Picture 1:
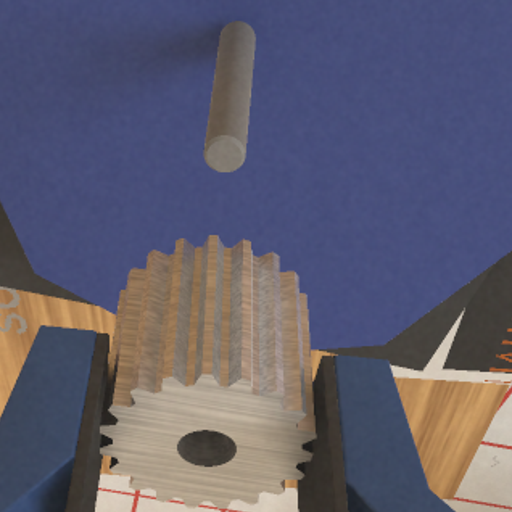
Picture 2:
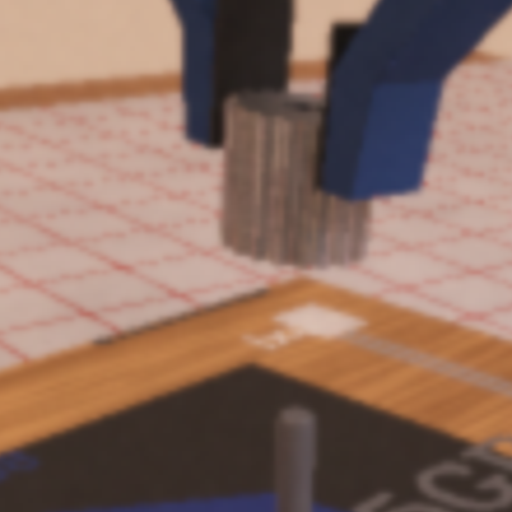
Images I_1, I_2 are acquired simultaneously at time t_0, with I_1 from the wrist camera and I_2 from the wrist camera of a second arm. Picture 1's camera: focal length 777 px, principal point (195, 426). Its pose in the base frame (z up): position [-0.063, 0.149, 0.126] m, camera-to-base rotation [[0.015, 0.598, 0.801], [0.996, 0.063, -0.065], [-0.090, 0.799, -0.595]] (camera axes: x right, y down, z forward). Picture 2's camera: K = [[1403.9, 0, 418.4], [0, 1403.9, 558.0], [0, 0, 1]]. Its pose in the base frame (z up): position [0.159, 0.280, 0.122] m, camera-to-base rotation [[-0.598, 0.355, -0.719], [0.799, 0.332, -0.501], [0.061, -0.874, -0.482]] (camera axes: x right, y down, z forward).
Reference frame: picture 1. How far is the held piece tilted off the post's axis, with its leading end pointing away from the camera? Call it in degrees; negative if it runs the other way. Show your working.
Leading end at (212, 312)
20 mm back along its center line: (206, 446)
If it were straight, that would be at (198, 450)
The difference has a component of 5.4 px towards the camera
At about 5.6 px/mm, that's 5.4 / 5.6 = 1.0 mm
Its back end leans asin(1.0 / 20) = 3° that way, so its leading end points away from the camera
Final answer: +3
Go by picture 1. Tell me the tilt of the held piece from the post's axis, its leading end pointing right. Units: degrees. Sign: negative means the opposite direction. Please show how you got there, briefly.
Leading end at (212, 312)
20 mm back along its center line: (206, 446)
If it were straight, that would be at (198, 450)
The difference has a component of 8.2 px right
At about 9.78 px/mm, that's 8.2 / 9.78 = 0.8 mm
Its back end leans asin(0.8 / 20) = 2° that way, so its leading end points left
Final answer: -2
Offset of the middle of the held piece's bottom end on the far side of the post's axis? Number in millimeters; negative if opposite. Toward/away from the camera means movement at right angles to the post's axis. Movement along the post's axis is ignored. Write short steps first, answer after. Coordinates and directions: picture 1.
Picture 1: leading end at (212, 312), post at (224, 156)
Picture 2: leading end at (293, 246), post at (296, 414)
Let g be the gap along the axis, d the offset away from picture 1's camera, and s the offset to the right in picture 1
s ≈ 0.7 mm
In picture 1 it looks 17.4 mm out along the axis: 0.56 g + 0.83 d = 17.4
In picture 2 it looks 25.0 mm out along the axis: 0.92 g - 0.28 d - 0.28 s = 25.0
Solving: g = 28.0 mm, d = 2.1 mm
Final answer: +2.1
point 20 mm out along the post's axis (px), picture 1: (213, 253)
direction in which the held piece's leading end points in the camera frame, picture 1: [0.04, -0.77, 0.63]
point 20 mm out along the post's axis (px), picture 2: (298, 294)
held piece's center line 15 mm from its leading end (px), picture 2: (302, 144)
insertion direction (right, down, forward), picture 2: [-0.06, 0.87, 0.48]
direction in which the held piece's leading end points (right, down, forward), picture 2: [-0.12, 0.87, 0.47]
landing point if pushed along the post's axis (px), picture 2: (290, 418)
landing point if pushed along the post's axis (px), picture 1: (228, 169)
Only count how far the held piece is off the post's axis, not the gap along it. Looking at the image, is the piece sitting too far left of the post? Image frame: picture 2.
Yes
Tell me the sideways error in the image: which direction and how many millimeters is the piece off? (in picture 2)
Left, 0.9 mm
